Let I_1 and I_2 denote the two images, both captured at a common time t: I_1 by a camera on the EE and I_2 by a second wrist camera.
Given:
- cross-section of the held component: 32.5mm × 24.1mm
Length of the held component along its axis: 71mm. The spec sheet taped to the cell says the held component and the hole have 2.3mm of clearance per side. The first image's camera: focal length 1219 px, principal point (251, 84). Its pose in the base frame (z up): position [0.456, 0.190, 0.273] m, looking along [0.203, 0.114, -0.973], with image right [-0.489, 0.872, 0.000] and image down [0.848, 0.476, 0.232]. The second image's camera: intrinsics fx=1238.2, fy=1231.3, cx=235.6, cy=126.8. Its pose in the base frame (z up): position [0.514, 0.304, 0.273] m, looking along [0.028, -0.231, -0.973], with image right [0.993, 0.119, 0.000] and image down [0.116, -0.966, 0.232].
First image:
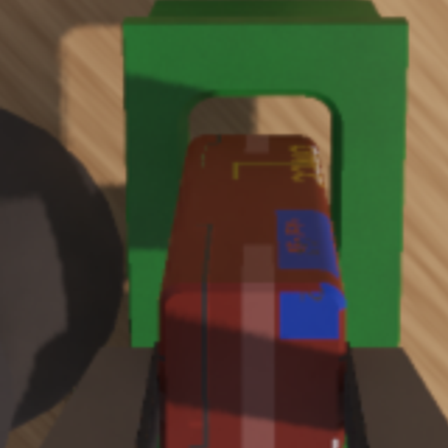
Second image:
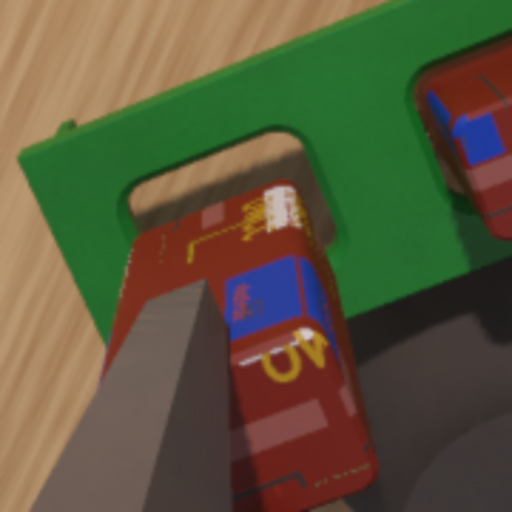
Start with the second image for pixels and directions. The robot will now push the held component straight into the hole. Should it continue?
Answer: Yes. It's lined up and straight, so slide it straight in.
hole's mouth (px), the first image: (260, 189)
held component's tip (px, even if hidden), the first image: (252, 217)
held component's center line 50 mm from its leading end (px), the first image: (252, 334)
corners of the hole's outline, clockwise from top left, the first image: (187, 99), (333, 99), (330, 276), (189, 276)
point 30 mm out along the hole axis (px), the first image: (261, 243)
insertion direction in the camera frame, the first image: [0.00, -0.23, 0.97]
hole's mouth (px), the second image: (233, 226)
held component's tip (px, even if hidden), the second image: (234, 263)
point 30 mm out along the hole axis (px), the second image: (232, 280)
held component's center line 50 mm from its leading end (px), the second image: (234, 381)
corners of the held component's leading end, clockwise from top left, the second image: (133, 240), (289, 179), (334, 286), (181, 344)
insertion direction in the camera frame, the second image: [0.00, -0.23, 0.97]
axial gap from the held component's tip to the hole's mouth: 17 mm
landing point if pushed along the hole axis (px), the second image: (234, 233)
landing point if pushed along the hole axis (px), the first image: (252, 188)
